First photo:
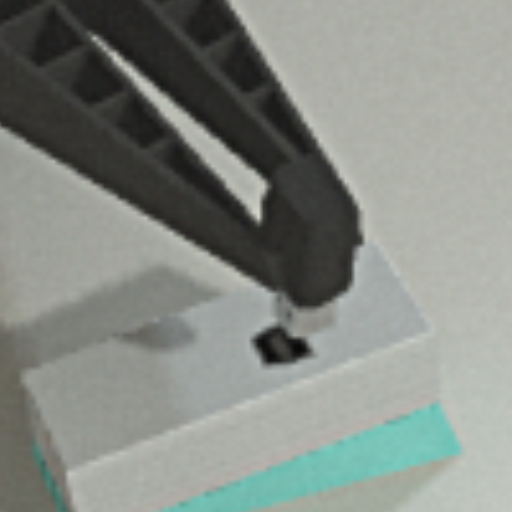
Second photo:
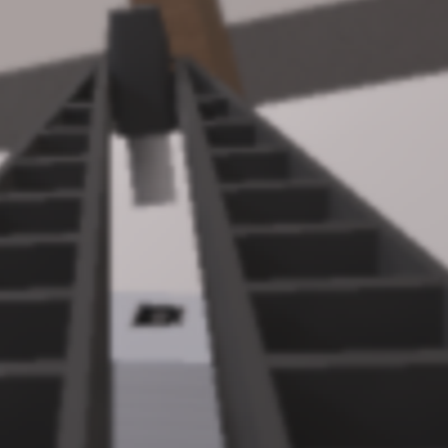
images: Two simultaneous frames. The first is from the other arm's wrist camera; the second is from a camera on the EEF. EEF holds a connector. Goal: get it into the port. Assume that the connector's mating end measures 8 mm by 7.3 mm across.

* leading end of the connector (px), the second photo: (155,201)
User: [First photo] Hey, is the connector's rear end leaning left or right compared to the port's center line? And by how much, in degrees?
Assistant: 5° right
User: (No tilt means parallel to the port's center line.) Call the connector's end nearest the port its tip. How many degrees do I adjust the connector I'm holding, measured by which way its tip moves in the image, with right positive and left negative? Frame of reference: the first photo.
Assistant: 5°
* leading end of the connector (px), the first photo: (301,318)
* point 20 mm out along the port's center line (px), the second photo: (149,199)
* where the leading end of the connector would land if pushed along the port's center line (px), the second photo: (162,290)
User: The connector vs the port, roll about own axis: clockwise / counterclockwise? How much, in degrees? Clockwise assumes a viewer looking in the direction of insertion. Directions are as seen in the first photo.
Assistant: Unclear from this view: somewhere between 18° clockwise and 16° counterclockwise. A closer look or another angle would help.
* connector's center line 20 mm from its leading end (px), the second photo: (142,83)
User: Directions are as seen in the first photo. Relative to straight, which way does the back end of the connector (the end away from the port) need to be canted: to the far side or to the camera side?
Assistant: Far side
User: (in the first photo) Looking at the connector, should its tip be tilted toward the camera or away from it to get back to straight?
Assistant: toward
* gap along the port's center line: 16 mm
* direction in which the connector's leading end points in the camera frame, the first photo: [0.07, 0.48, 0.88]
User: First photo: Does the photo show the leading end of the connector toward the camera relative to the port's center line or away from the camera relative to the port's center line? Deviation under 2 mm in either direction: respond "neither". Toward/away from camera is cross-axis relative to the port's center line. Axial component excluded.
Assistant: toward
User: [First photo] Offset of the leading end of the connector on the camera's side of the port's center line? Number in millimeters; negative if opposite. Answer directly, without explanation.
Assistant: 8
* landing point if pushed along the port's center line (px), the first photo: (306,381)
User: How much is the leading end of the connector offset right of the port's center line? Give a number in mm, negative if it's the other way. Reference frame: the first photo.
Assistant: 4
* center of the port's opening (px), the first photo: (281,344)
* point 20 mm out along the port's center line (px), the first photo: (273,265)
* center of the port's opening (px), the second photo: (158,315)
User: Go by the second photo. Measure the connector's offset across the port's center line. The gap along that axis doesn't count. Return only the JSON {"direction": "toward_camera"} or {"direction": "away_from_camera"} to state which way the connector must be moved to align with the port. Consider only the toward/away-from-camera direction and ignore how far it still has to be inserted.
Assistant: {"direction": "toward_camera"}
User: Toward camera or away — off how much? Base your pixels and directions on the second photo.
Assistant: 9 mm away from the camera.
